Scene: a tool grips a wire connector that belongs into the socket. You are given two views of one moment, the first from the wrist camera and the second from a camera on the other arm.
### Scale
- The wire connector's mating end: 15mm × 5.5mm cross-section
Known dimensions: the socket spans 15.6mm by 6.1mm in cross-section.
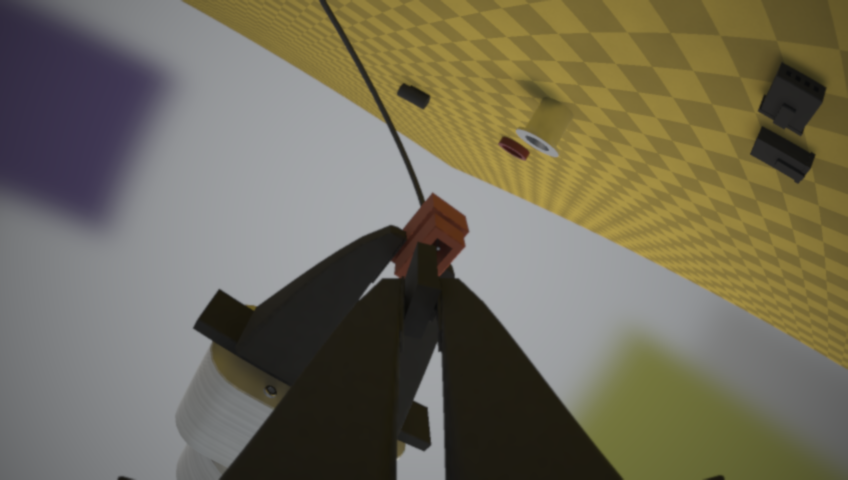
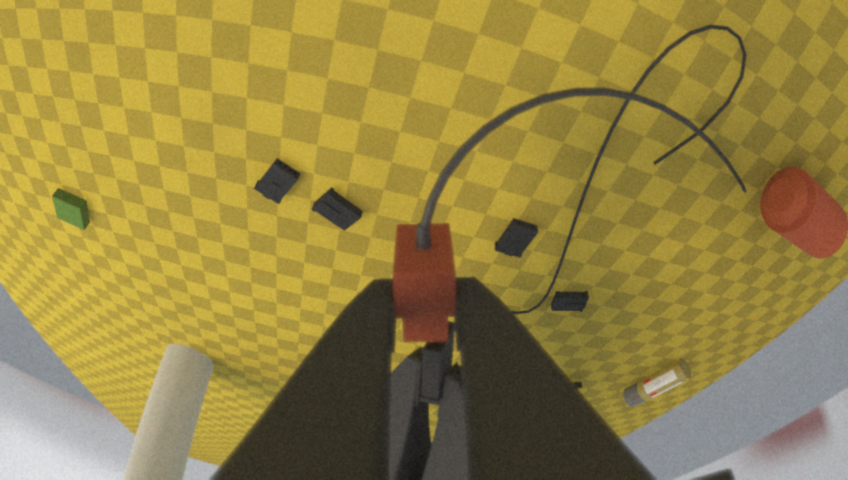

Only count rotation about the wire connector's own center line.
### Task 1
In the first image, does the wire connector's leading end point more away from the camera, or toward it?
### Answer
away
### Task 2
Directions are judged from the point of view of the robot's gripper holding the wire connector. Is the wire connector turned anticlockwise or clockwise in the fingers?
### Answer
clockwise
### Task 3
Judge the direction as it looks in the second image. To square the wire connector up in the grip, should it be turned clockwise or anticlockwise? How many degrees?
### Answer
17 deg clockwise
